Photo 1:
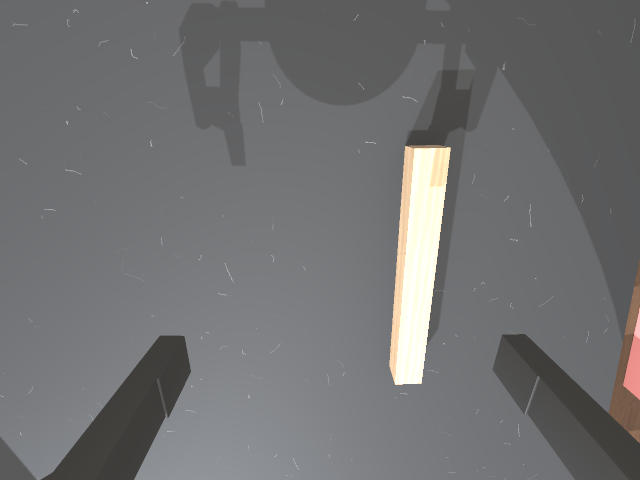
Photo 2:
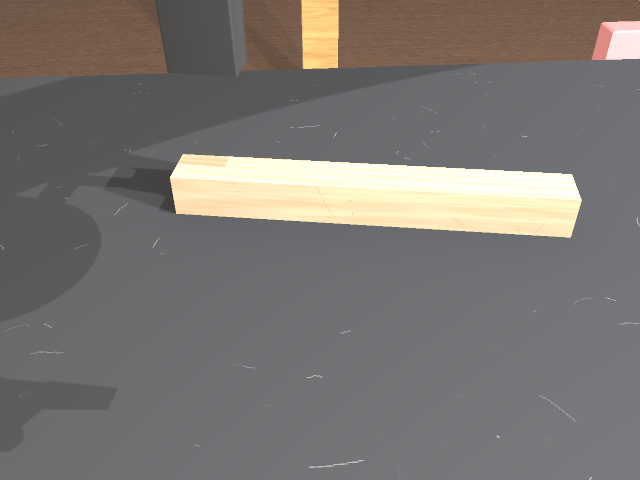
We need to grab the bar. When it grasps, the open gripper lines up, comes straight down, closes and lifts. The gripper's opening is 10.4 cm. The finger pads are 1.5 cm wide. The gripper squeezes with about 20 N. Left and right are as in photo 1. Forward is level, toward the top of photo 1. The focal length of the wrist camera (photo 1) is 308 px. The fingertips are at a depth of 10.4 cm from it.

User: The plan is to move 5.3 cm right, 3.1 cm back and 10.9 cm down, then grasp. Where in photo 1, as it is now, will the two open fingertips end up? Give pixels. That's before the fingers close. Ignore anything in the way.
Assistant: (330, 277) and (477, 277)

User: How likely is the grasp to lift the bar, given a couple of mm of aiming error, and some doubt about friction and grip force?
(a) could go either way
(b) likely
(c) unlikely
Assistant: b

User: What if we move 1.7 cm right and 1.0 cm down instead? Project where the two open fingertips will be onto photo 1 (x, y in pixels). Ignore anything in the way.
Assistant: (246, 333) and (528, 332)
